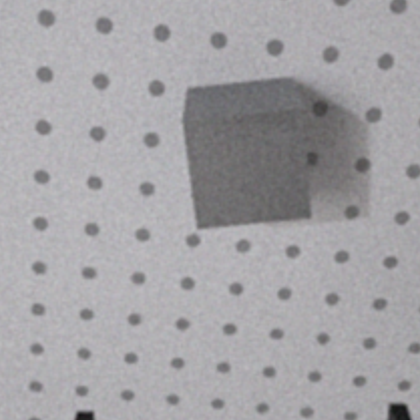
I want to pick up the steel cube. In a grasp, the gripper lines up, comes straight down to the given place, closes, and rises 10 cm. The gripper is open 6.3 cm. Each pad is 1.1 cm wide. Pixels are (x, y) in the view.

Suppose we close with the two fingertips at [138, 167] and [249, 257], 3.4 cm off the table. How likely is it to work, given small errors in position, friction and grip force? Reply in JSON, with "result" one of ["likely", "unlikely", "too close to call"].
{"result": "unlikely"}
